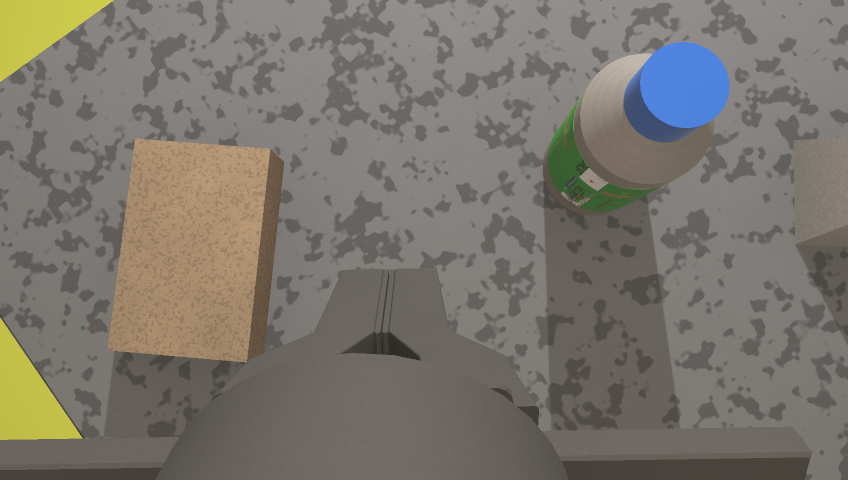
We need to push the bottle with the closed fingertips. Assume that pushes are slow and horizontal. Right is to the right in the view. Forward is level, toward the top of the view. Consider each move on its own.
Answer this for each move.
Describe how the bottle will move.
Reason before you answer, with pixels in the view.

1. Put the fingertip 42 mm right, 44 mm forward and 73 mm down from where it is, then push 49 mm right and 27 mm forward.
Center of mass: (621, 140)
Path: (531, 177) to (674, 97)
The push is 103 mm up, and the edge of the base is 25 mm past the center of mass.
Tipping takes table friction over about 0.2, and most tables have more.
Answer: It starts to tip over.

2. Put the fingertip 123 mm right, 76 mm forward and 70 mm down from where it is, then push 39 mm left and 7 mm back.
Center of mass: (621, 140)
Path: (771, 80) to (655, 101)
The push is 106 mm up, and the edge of the base is 25 mm past the center of mass.
Tipping takes table friction over about 0.2, and most tables have more.
Answer: It starts to tip over.
